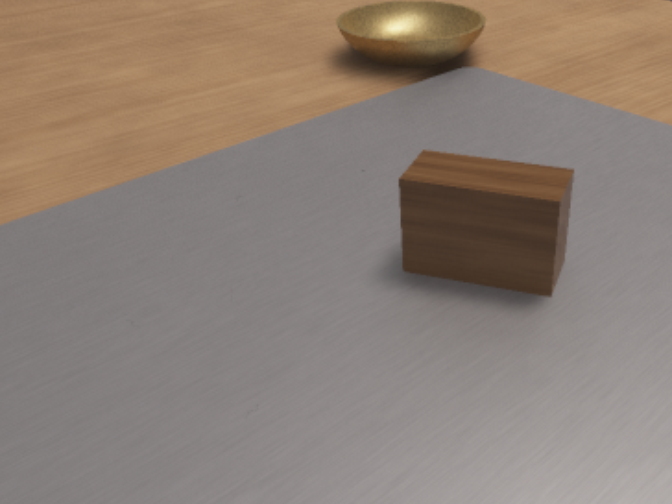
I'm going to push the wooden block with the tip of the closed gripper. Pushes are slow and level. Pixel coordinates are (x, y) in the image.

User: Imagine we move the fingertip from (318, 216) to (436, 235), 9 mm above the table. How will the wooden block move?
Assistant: It slides along with almost no turn.
